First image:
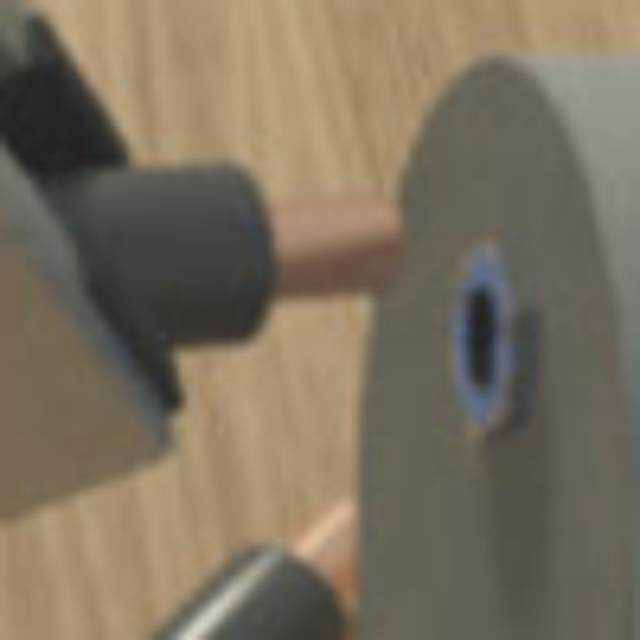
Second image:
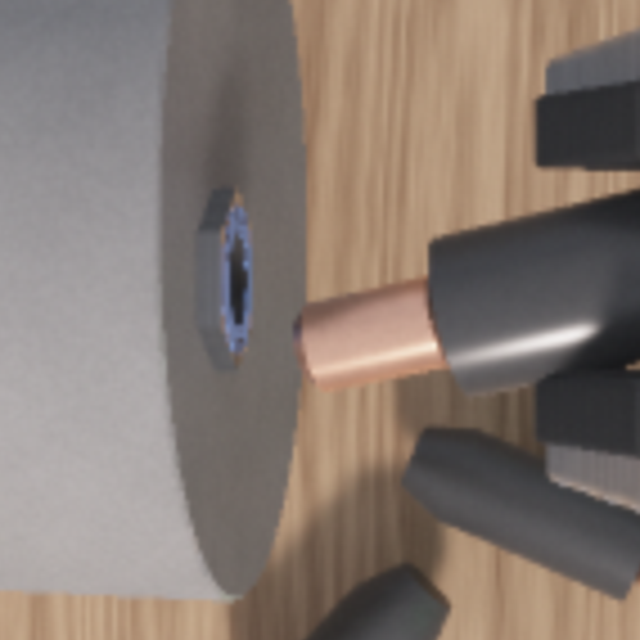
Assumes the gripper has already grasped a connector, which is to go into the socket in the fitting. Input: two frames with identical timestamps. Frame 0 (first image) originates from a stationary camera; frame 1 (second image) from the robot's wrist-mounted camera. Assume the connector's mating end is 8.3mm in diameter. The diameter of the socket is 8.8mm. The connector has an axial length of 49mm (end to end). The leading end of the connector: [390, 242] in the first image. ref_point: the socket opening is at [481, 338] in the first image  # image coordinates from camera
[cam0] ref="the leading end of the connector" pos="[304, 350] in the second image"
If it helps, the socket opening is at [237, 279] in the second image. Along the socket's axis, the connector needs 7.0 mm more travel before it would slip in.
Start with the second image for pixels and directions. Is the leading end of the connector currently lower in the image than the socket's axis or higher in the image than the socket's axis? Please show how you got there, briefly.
Tip at [304, 350], socket at [237, 279]
Gap along the axis ≈ 7.0 mm
Pushed straight in, it lands at [228, 349]
Its miss has a component of 70.3 px toward the bottom of the picture
Scale that way ≈ 10.75 px/mm
Offset = 70.3 / 10.75 = 6.5 mm
Answer: lower

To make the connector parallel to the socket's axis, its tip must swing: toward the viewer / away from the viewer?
toward

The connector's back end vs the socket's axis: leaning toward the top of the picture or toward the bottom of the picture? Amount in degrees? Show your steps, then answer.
Tip at [304, 350]
20 mm back along its center line: [520, 302]
If it were straight, that would be at [530, 352]
The difference has a component of 50.7 px toward the top of the picture
At about 11.42 px/mm, that's 50.7 / 11.42 = 4.4 mm
Its back end leans asin(4.4 / 20) = 13° that way, so its tip points toward the bottom of the picture
Answer: 13° up

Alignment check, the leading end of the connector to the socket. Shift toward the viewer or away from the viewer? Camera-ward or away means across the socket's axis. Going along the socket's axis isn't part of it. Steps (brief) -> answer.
The second image: tip at [304, 350], socket at [237, 279]
The first image: tip at [390, 242], socket at [481, 338]
Let g be the gap along the axis, d the offset away from the second image's camera, and s the offset downward in the second image
s ≈ 6.5 mm
In the second image it looks 6.0 mm out along the axis: 0.98 g + 0.2 d = 6.0
In the first image it looks -7.6 mm across the axis (down is positive): 0.69 d - 0.72 s = -7.6
Solving: g = 7.0 mm, d = -4.2 mm
Answer: away
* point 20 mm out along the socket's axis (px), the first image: [231, 337]
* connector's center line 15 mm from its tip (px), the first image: [220, 254]
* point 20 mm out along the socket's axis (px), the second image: [454, 279]
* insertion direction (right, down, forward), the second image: [-0.96, 0.00, 0.30]
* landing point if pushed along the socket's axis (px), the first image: [477, 242]
